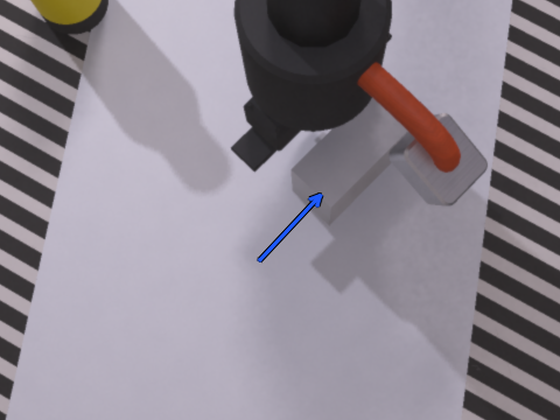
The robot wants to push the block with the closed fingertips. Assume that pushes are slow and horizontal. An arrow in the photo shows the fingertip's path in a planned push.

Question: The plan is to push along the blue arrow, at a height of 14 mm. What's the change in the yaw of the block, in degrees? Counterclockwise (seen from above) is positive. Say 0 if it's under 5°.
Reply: 0
